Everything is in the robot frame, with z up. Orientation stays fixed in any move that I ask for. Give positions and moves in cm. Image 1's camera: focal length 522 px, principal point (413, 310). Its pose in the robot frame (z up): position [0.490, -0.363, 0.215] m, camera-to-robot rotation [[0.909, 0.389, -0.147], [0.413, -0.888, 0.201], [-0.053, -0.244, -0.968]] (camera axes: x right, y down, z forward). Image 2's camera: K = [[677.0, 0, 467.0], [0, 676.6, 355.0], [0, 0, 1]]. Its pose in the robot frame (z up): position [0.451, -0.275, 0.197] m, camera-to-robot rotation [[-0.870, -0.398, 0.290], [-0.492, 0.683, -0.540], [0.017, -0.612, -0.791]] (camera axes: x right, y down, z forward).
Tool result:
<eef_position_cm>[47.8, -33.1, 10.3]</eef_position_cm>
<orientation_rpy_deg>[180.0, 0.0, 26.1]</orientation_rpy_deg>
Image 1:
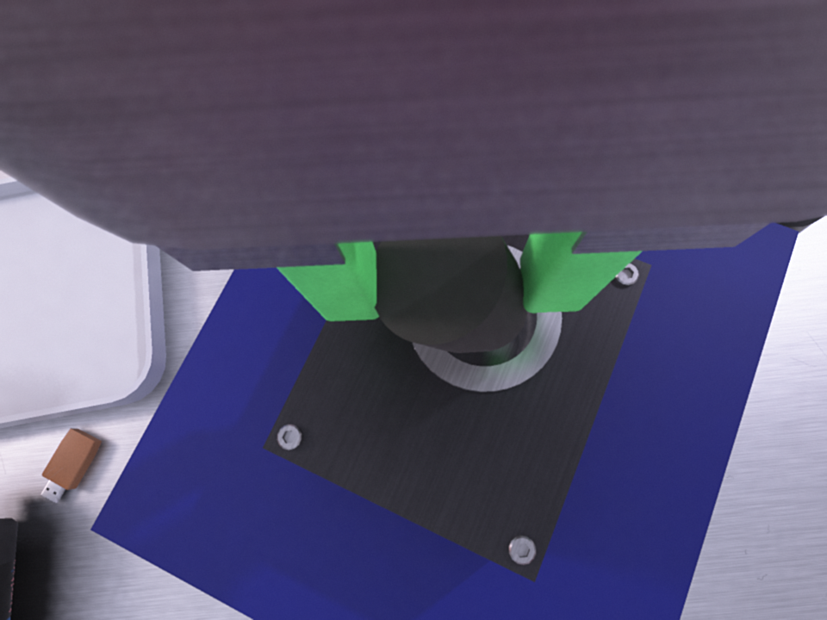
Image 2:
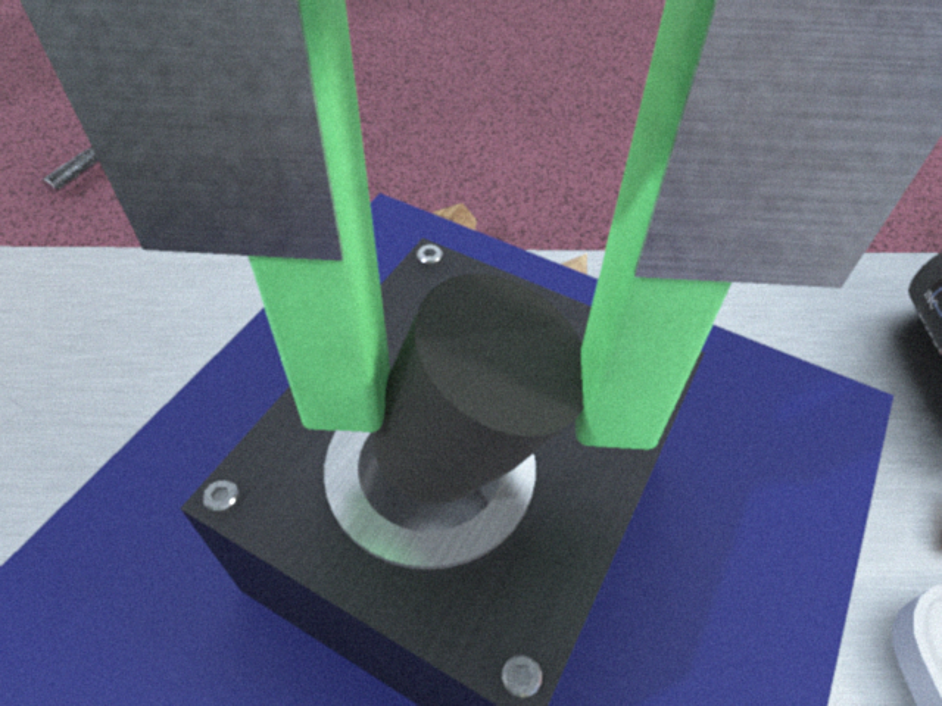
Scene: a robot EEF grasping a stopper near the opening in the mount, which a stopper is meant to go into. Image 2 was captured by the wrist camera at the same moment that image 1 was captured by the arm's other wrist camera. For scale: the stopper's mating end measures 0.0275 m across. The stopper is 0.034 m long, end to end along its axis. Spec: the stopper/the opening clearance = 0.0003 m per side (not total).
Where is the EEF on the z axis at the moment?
10.3 cm
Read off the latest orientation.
[180.0, 0.0, 26.1]
